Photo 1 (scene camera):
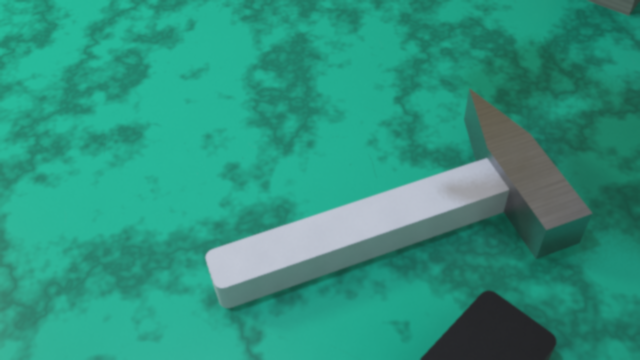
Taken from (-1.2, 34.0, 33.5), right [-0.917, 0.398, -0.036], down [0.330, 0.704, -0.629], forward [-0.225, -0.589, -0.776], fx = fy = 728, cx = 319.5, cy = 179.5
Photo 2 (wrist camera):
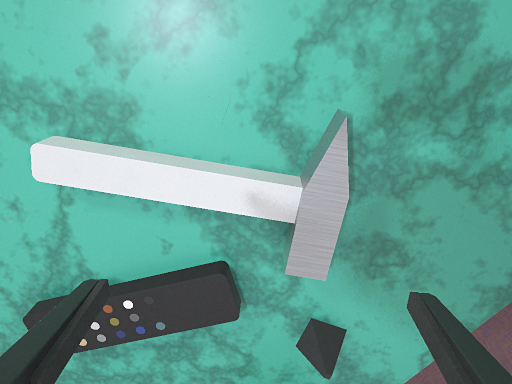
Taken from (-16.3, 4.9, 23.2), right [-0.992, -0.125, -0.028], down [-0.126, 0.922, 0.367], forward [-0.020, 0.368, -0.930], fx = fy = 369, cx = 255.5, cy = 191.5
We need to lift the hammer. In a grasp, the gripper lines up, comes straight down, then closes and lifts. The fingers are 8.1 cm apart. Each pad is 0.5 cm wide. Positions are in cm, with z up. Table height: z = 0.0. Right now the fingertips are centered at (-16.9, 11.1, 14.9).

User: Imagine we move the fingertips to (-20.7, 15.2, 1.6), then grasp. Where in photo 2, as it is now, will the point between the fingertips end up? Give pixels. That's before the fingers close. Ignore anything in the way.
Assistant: (313, 223)

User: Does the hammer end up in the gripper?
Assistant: Yes

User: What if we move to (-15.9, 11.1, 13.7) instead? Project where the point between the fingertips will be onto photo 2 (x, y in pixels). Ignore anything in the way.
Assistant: (227, 262)

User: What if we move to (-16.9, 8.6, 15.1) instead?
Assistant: (270, 210)

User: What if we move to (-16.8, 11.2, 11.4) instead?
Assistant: (257, 234)

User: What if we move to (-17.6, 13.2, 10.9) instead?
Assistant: (272, 274)

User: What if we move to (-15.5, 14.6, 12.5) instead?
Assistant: (210, 325)

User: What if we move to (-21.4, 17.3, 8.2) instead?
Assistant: (334, 320)
